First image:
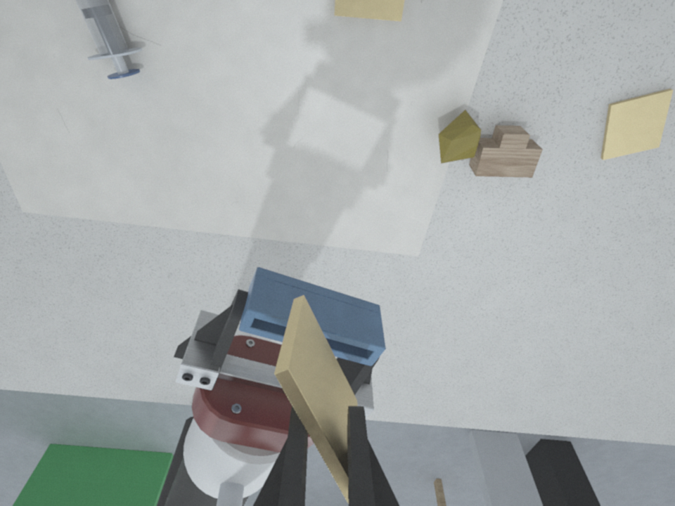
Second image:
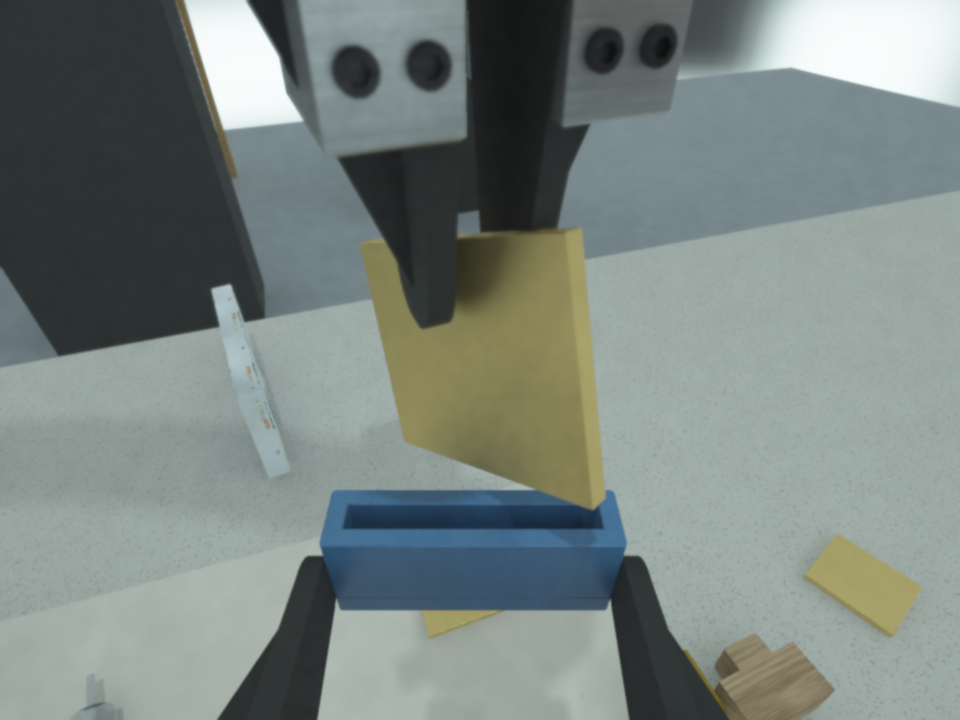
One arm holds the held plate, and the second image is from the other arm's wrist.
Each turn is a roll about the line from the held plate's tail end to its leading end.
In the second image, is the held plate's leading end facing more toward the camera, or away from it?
Away
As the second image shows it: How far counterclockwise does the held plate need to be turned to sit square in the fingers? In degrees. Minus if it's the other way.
-25
